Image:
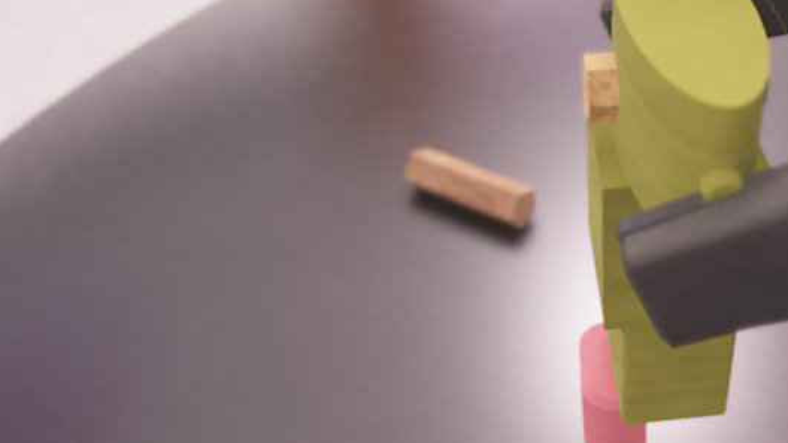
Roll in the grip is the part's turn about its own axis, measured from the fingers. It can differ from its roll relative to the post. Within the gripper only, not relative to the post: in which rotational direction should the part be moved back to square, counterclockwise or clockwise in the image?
Clockwise

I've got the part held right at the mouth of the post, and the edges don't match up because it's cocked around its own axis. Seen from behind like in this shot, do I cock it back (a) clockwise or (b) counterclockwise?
a

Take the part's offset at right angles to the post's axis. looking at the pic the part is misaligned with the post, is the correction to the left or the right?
to the left

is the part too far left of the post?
no

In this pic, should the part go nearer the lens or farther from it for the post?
Farther
